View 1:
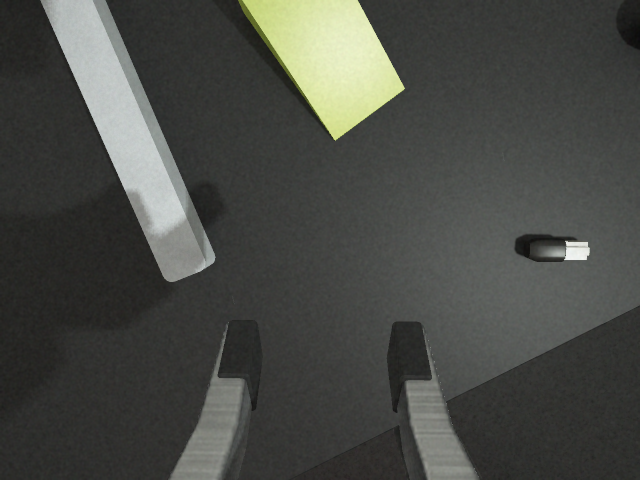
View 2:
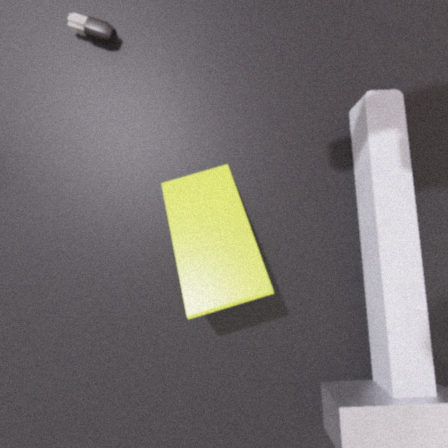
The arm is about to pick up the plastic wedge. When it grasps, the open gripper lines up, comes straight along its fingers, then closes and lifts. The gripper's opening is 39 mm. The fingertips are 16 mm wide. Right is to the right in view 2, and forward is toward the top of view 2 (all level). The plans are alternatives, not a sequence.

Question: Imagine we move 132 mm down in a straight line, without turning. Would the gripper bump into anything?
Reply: No.

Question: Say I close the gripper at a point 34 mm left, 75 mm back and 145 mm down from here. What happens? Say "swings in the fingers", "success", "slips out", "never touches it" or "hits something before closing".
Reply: never touches it
